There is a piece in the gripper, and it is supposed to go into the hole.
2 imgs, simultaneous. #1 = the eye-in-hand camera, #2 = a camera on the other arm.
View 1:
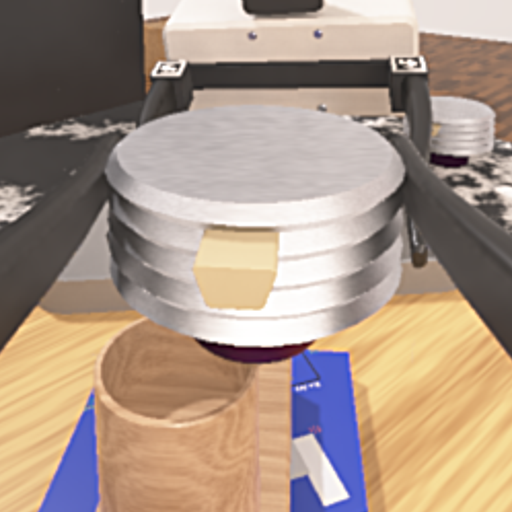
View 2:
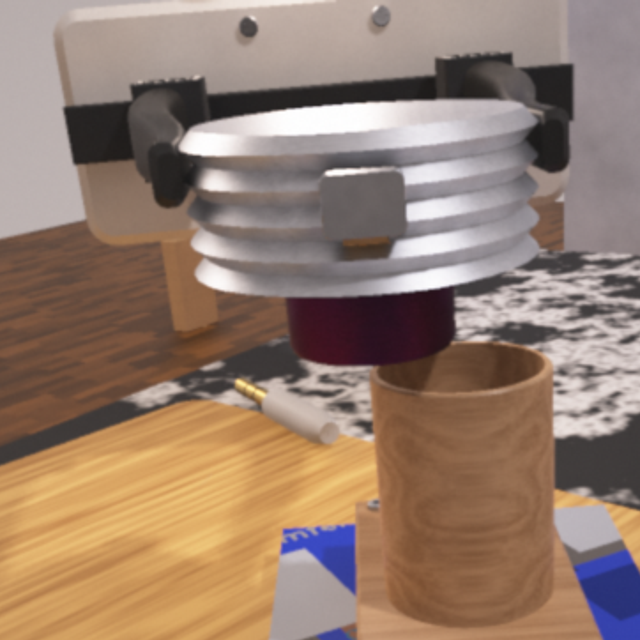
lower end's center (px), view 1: [254, 317]
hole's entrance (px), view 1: [176, 359]
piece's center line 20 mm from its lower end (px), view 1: [253, 227]
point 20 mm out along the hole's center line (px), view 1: [174, 268]
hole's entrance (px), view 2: [460, 366]
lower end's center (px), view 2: [373, 343]
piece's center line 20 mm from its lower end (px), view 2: [364, 227]
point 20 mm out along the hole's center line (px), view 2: [456, 255]
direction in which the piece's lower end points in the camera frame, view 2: [0.07, 0.91, 0.41]
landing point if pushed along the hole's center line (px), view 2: [376, 381]
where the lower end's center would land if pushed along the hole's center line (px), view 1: [254, 347]
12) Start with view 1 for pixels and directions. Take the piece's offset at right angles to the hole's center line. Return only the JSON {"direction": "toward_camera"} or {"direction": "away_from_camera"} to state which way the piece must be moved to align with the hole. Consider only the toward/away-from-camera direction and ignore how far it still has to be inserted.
{"direction": "toward_camera"}
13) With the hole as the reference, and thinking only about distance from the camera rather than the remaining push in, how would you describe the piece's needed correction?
Closer to the camera
